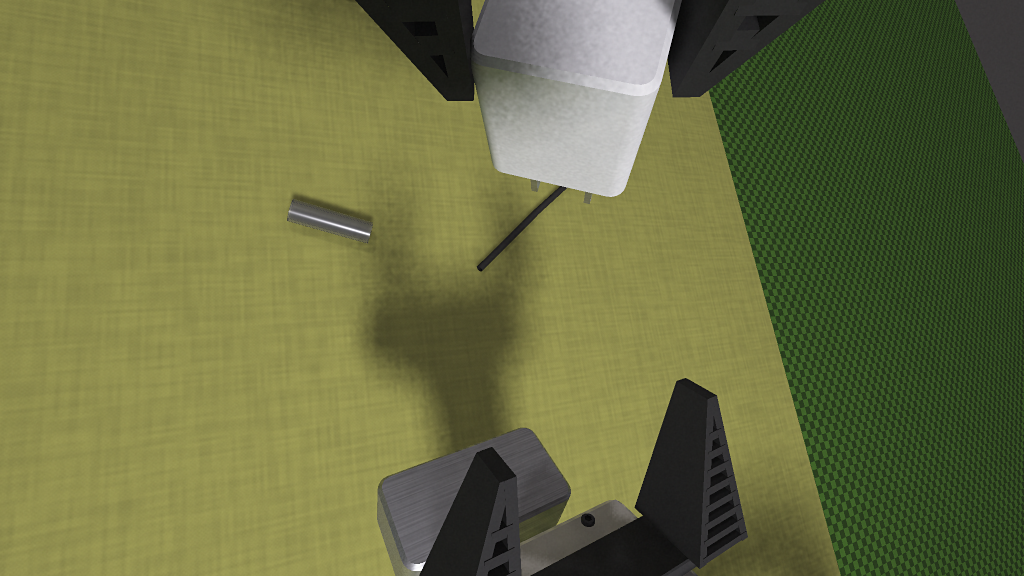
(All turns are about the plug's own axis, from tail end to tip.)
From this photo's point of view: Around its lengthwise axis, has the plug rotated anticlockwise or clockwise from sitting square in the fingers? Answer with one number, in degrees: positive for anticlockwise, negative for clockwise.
-17
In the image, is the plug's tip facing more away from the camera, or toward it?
away
